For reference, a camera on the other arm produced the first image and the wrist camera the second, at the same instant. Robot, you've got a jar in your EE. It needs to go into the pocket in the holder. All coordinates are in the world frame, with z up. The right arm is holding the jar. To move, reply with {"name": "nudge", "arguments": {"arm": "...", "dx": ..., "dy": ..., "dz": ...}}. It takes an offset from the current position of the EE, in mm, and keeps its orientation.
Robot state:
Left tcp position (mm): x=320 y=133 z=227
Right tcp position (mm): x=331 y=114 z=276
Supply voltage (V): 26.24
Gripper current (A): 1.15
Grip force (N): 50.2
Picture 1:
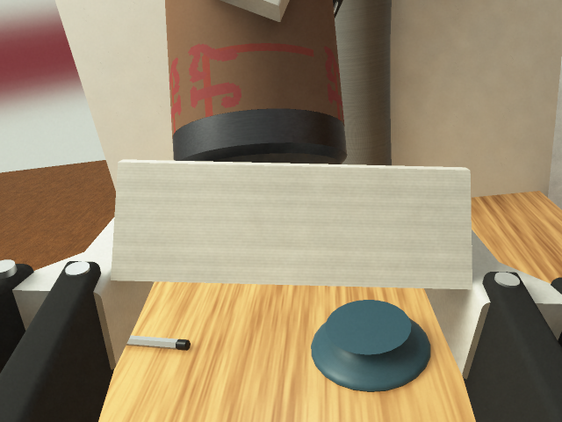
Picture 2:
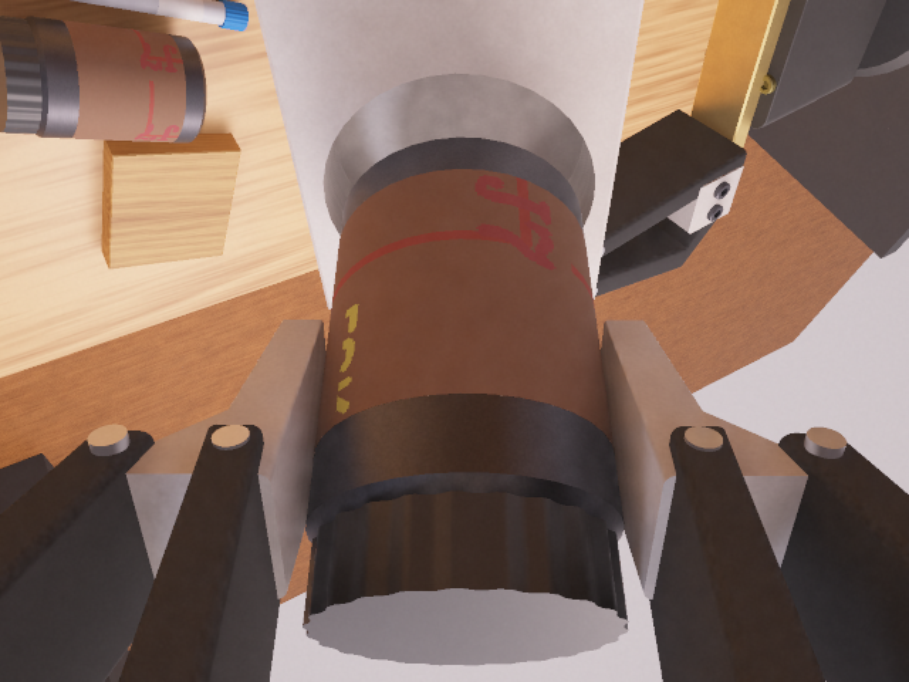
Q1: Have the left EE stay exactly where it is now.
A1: {"name": "nudge", "arguments": {"arm": "left", "dx": 0, "dy": 0, "dz": 0}}
